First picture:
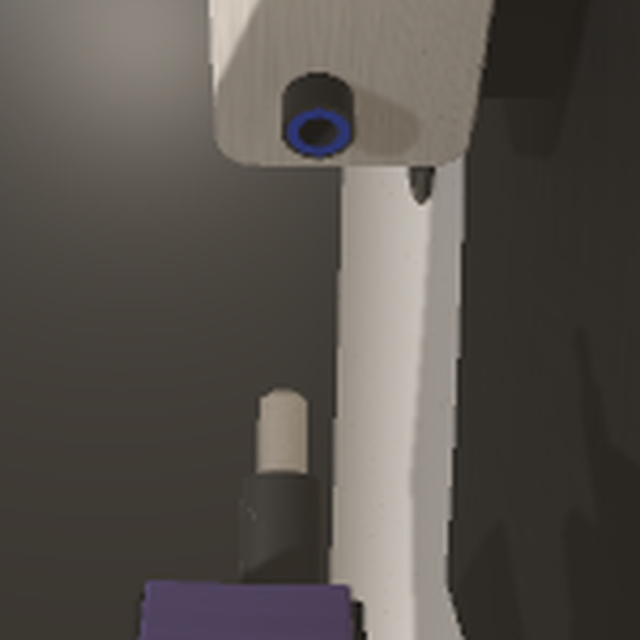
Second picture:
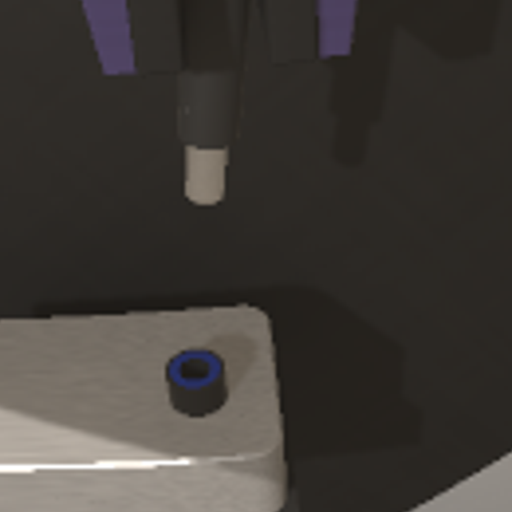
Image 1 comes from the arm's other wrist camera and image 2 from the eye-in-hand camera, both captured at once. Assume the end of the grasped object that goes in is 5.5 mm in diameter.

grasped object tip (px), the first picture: [283, 396]
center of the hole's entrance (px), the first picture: [318, 132]
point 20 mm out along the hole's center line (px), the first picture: [320, 238]
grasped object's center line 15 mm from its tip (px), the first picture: [281, 516]
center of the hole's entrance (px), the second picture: [194, 369]
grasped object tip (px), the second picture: [204, 197]
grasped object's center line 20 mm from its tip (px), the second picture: [212, 76]
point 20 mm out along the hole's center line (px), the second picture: [182, 285]
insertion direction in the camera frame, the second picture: [0.07, 0.90, 0.43]
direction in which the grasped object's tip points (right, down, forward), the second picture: [-0.08, 0.90, 0.42]
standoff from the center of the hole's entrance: 41 mm
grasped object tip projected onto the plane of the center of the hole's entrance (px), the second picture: [225, 384]
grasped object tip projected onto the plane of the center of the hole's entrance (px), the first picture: [288, 158]
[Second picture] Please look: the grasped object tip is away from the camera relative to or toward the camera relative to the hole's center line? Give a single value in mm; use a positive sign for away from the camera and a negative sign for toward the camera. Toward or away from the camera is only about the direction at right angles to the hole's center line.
-5
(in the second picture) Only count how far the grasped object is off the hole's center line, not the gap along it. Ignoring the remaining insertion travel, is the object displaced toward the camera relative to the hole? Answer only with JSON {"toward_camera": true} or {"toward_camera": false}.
{"toward_camera": true}
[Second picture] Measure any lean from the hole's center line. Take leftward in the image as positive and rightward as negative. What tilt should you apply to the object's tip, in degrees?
-8°
